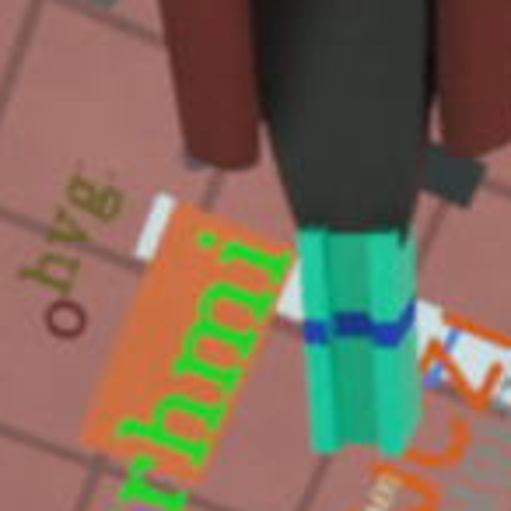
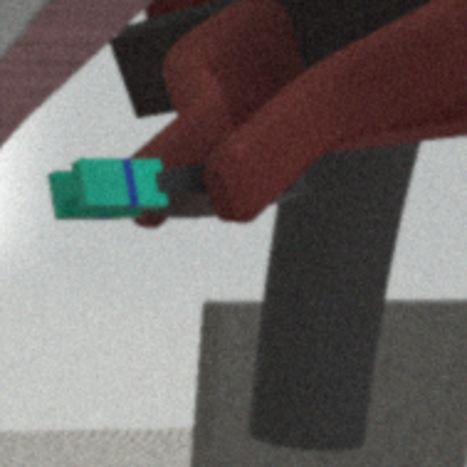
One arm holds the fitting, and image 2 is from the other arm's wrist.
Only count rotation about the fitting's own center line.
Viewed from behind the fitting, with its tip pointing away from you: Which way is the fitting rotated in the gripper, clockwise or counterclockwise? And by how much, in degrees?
Clockwise, 14 degrees

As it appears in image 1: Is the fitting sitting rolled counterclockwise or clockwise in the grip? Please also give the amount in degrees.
Clockwise, 14 degrees

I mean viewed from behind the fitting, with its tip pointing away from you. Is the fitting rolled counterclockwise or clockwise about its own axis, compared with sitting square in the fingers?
Clockwise
